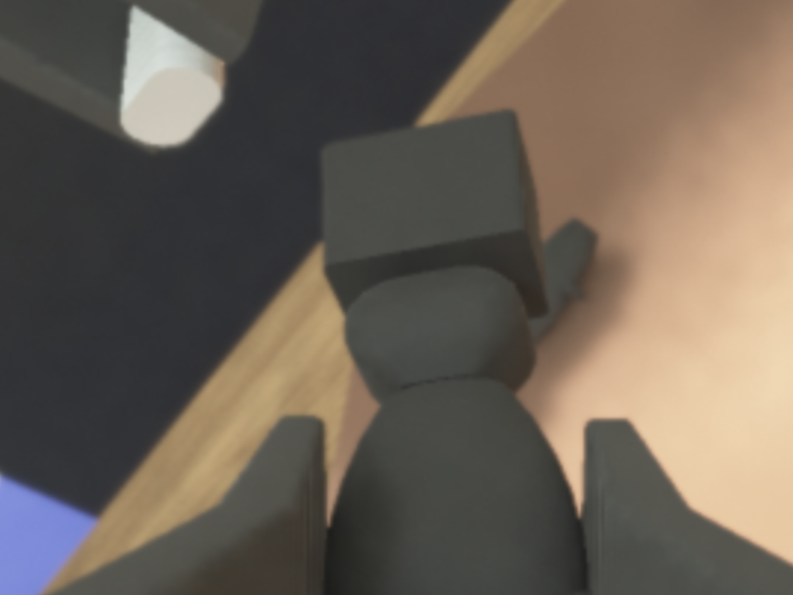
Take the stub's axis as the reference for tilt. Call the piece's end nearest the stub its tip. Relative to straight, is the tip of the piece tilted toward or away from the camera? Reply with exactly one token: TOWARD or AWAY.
AWAY
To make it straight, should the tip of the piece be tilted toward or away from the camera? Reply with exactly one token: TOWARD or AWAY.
TOWARD
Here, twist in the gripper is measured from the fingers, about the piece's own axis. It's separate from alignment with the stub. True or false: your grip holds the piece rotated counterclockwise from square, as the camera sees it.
True
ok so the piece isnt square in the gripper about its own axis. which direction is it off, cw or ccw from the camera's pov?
ccw
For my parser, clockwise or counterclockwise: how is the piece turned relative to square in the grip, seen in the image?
counterclockwise
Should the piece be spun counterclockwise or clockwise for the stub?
Counterclockwise
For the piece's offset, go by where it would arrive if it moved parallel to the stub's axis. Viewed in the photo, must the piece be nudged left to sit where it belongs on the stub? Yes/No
Yes
